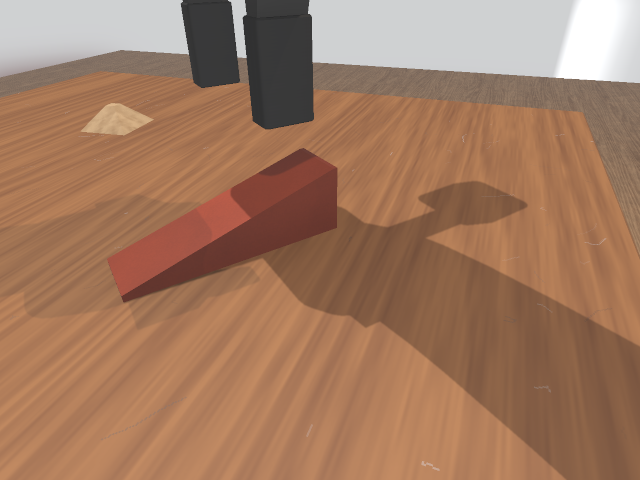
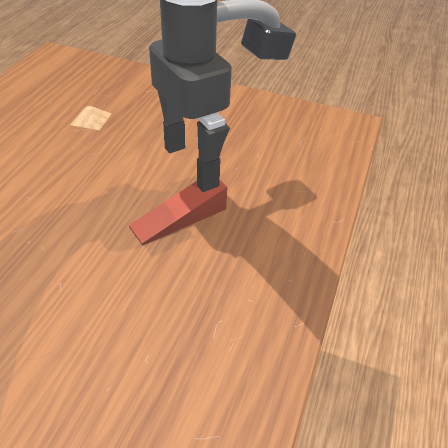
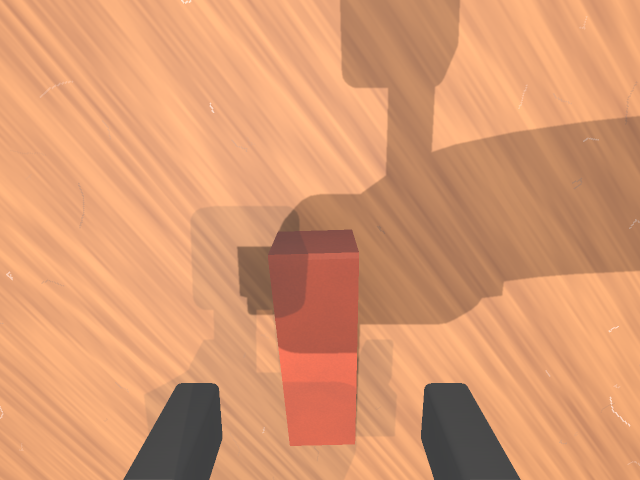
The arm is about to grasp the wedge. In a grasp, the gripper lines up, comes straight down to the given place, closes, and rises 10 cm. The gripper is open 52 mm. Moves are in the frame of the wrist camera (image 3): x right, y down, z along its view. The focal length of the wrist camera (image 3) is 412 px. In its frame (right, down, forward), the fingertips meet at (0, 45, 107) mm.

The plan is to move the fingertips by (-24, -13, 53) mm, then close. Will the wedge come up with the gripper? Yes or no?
No

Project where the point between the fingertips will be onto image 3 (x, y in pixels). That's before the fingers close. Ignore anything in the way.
(259, 321)

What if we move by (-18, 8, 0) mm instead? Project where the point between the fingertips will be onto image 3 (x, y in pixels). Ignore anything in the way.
(252, 443)
